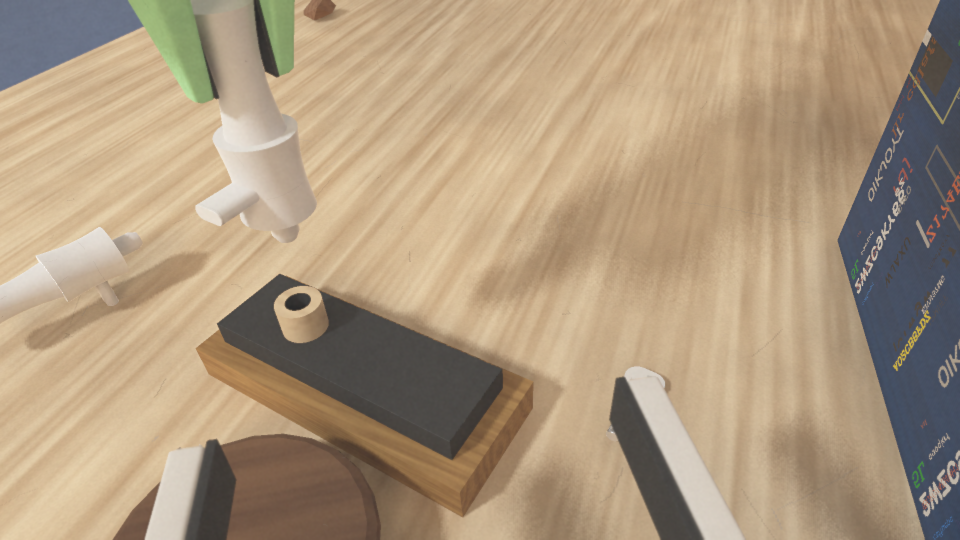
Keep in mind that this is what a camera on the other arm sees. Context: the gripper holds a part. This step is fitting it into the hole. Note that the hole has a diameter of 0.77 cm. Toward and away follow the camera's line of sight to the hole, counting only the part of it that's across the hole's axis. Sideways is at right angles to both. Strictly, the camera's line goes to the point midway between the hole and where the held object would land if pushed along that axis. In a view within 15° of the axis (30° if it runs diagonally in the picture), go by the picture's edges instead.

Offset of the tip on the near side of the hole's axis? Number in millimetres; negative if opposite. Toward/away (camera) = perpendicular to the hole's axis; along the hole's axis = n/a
3.5
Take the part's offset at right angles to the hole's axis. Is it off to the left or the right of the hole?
right
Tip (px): [287, 237]
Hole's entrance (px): [297, 301]
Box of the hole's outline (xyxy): [284, 292, 311, 310]
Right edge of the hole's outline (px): [310, 297]
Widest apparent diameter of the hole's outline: 27 px
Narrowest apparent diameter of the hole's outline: 17 px
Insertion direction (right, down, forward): [0.04, 0.76, 0.65]
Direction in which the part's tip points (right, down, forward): [0.03, 0.76, 0.65]
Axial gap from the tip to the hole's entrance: 25.1 mm
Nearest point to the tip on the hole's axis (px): [275, 232]
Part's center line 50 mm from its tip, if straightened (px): [227, 45]
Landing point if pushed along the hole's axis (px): [309, 306]
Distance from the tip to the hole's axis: 4.4 mm
